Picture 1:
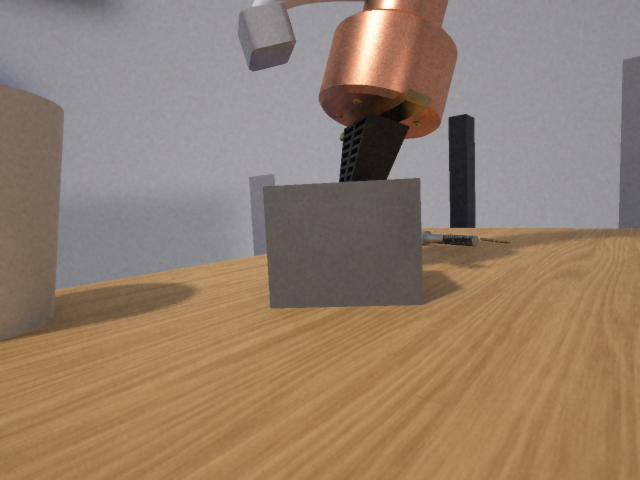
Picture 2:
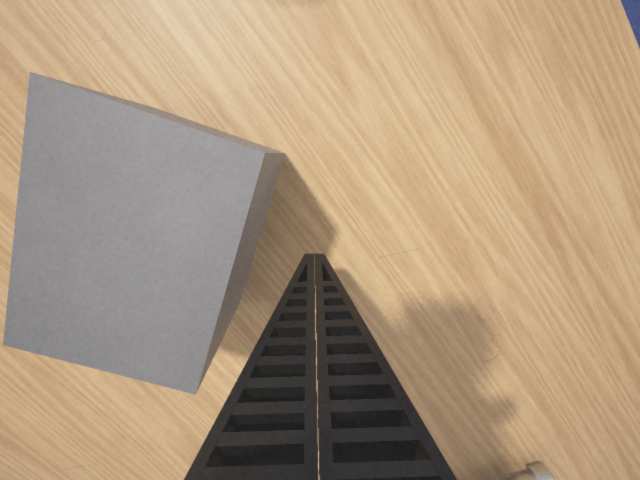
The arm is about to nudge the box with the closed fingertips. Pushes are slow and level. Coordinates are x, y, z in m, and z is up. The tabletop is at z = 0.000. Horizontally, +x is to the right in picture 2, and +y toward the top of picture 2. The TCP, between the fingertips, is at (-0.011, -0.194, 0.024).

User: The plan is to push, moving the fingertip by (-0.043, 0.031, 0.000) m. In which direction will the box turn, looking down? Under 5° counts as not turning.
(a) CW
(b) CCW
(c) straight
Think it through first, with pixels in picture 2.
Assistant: The push goes from (314, 271) to (184, 185).
In picture 2, it goes mostly left.
The center of mass is at (172, 229). Projected to the push's height, it's at (176, 227).
The push's line passes above the center of mass.
Pushing left, above the center of mass, turns it counterclockwise.
Answer: b
